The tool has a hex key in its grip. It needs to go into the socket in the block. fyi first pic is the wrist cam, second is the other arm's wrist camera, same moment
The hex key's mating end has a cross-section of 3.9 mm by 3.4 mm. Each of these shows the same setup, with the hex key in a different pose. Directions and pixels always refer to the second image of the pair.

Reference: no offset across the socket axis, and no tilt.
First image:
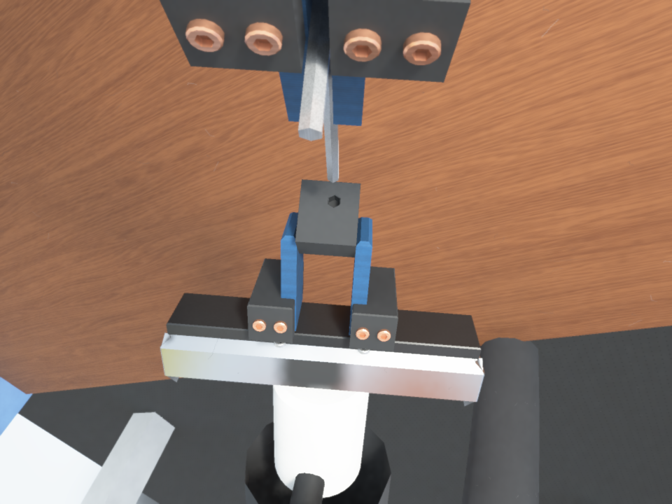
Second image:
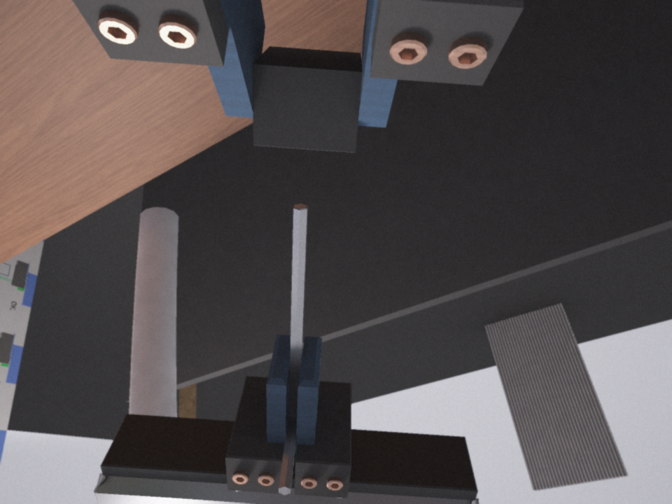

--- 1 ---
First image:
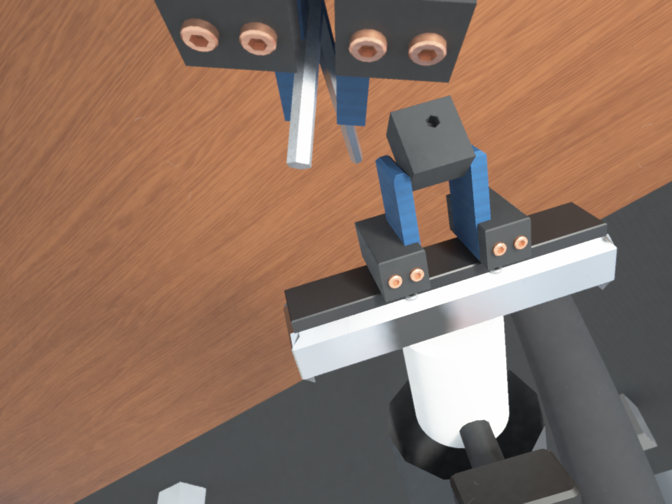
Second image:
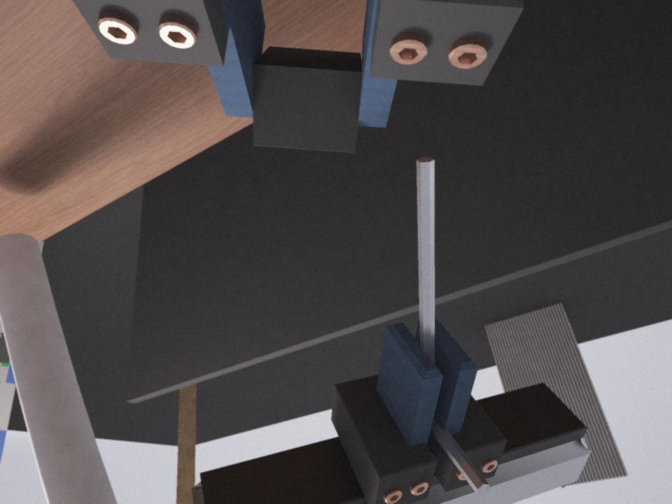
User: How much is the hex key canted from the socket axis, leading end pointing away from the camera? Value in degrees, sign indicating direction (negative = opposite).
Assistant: 4
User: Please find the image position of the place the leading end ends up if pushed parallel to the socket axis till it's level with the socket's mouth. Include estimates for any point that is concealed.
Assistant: (427,144)
